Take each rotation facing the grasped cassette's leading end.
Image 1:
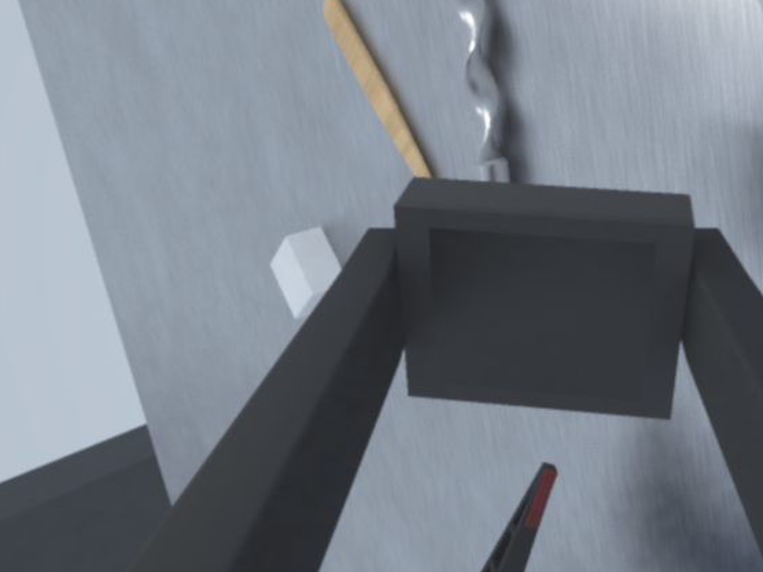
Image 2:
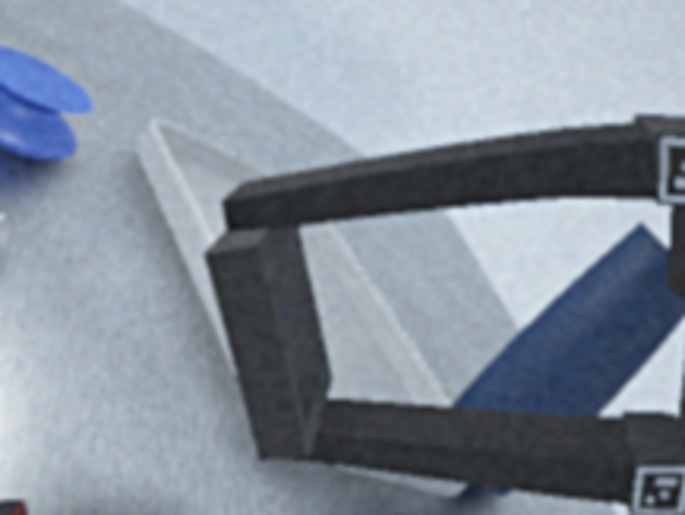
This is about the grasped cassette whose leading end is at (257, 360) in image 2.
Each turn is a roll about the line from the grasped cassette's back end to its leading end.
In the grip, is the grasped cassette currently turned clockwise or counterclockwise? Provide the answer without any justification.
counterclockwise
